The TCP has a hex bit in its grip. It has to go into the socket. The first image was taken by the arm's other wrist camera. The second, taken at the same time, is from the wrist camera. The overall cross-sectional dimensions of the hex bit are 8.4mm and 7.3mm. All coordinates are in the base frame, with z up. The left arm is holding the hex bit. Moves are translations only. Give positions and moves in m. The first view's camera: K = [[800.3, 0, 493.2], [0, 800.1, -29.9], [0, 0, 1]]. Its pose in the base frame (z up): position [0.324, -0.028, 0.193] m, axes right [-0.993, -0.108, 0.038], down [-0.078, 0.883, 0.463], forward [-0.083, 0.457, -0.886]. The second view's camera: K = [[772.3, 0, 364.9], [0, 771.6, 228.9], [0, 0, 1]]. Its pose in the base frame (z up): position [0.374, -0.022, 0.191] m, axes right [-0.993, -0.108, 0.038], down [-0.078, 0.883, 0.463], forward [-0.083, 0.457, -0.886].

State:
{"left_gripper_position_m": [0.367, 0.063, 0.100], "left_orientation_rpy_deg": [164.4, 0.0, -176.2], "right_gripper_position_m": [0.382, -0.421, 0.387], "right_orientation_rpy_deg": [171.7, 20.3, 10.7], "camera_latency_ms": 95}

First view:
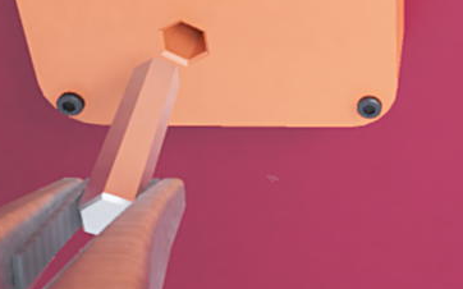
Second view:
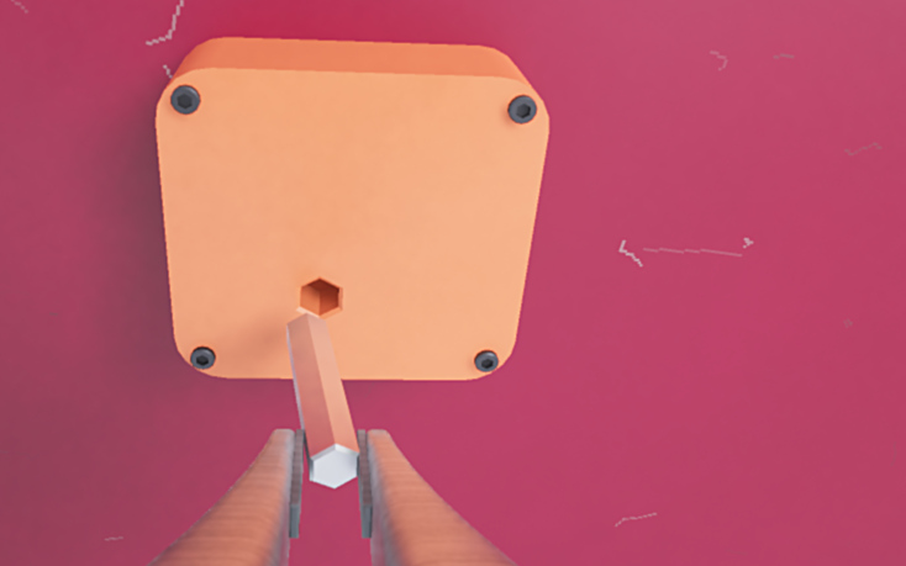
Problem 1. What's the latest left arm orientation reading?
[164.4, 0.0, -176.2]
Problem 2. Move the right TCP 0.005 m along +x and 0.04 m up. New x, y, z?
[0.387, -0.421, 0.427]
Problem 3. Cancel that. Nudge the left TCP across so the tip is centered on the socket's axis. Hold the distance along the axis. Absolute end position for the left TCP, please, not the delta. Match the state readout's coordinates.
[0.365, 0.061, 0.100]
